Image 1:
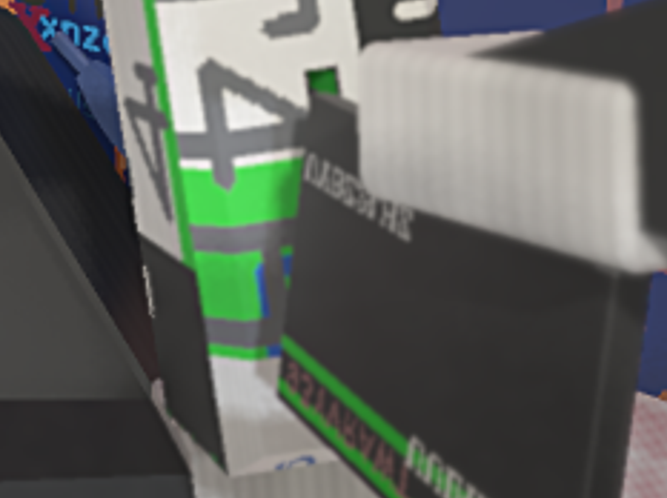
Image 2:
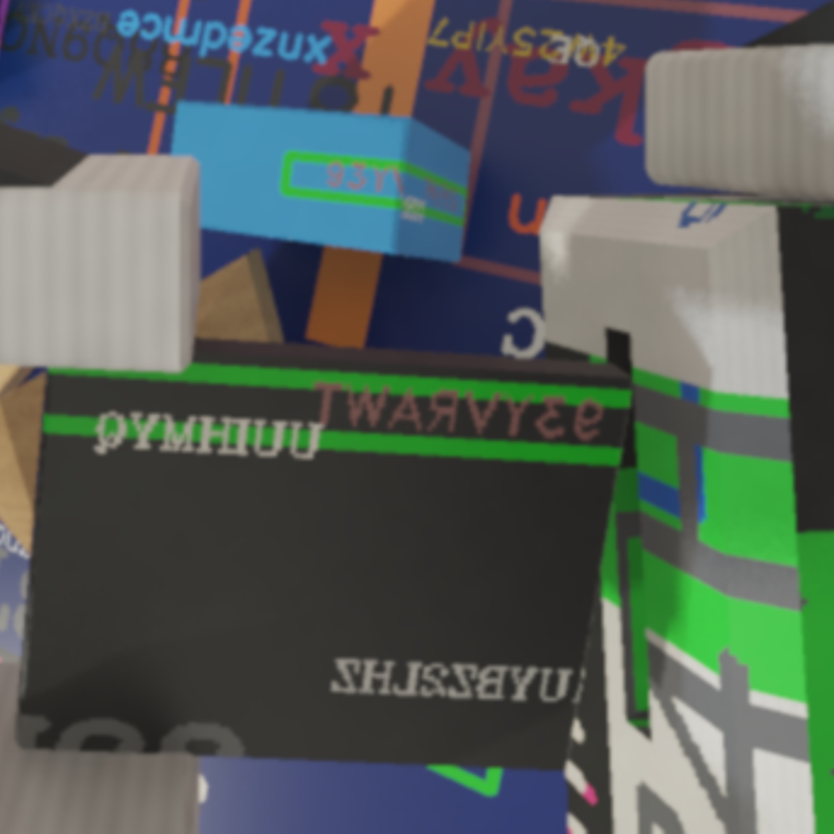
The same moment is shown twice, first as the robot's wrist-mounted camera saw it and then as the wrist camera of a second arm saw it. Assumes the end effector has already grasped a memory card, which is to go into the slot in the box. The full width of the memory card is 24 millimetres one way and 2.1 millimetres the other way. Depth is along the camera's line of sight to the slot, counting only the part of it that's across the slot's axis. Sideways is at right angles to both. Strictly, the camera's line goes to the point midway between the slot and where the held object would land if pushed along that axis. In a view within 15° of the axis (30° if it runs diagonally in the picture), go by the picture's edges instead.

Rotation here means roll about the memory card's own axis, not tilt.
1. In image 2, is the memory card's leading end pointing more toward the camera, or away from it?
Away
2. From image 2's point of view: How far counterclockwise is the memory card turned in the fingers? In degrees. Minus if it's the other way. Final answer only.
-6
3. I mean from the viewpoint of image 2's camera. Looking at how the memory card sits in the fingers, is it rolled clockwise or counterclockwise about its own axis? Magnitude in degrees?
Clockwise, 6°
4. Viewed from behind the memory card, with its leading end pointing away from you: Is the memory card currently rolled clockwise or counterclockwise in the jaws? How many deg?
Clockwise, 6°
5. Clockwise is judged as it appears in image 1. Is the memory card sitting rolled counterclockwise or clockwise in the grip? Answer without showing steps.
Clockwise
